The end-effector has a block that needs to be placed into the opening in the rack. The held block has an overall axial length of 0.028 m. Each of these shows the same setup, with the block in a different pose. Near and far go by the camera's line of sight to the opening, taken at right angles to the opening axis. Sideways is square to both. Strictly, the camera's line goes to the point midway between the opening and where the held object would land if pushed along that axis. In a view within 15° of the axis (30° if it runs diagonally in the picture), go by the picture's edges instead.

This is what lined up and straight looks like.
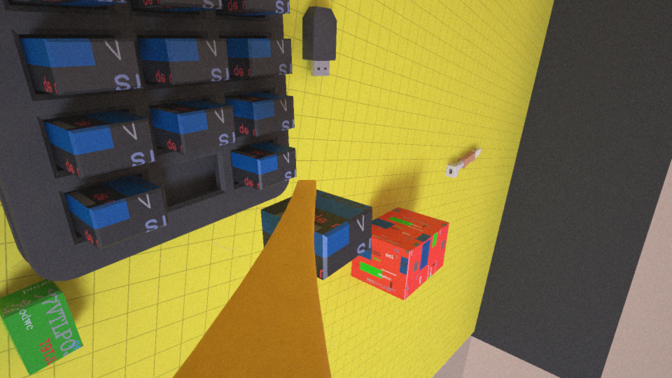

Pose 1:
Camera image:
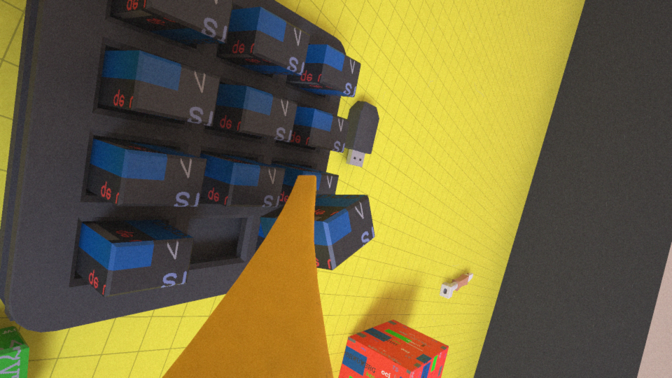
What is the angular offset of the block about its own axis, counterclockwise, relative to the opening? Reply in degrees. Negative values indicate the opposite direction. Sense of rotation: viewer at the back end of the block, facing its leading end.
20
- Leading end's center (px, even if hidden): (287, 225)
